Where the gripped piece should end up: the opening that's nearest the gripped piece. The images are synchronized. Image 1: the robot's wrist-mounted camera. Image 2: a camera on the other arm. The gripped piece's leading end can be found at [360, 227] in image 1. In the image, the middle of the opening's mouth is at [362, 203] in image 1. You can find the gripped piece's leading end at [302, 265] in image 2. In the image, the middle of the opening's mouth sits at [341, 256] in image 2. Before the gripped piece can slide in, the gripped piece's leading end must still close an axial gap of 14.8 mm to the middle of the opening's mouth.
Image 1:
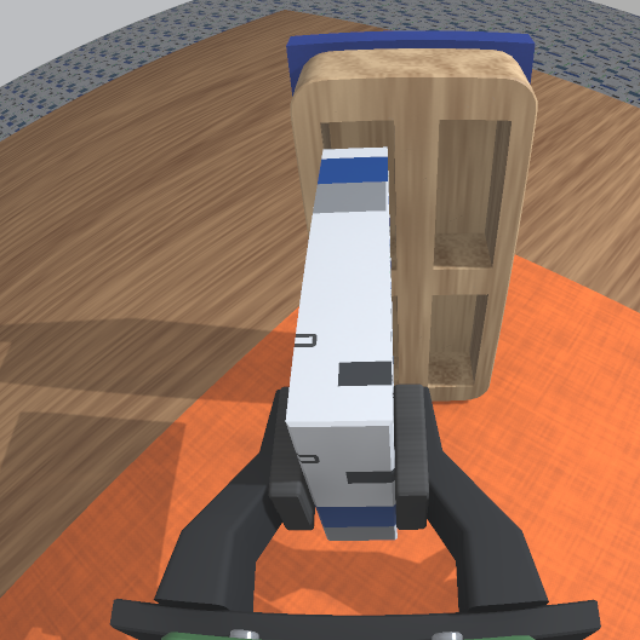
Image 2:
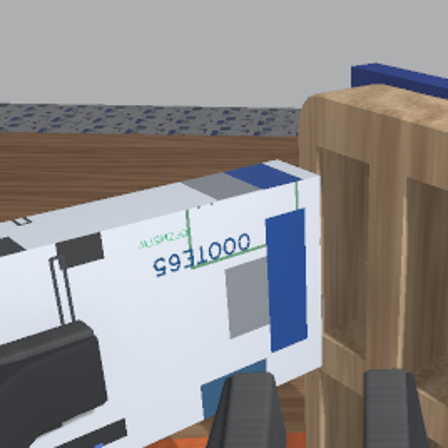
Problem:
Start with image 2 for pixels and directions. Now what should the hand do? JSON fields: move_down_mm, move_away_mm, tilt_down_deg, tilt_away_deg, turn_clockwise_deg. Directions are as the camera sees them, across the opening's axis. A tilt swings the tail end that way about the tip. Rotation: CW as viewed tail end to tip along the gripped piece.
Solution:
{"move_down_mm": 1.2, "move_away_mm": 0.8, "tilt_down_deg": 0, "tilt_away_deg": 0, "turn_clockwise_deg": 0}
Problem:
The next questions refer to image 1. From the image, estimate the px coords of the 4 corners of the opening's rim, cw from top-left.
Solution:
[320, 122], [394, 120], [396, 270], [337, 272]
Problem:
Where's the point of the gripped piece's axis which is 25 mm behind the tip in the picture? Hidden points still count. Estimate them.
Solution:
[358, 282]
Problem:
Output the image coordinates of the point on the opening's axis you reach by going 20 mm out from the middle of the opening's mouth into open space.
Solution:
[360, 241]
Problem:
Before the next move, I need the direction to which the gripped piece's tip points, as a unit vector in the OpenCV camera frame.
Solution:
[-0.02, -0.77, 0.64]
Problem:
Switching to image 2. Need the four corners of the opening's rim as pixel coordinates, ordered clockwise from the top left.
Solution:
[316, 145], [369, 163], [365, 360], [318, 334]
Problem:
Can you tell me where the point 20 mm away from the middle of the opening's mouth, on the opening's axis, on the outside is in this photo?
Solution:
[287, 275]
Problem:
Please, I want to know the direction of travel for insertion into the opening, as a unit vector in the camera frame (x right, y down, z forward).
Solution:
[0.72, -0.31, 0.62]
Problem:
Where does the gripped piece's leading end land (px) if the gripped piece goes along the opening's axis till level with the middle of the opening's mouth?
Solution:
[341, 252]
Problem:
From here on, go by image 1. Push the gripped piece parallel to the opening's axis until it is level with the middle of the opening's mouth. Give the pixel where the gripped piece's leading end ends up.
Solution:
[362, 199]
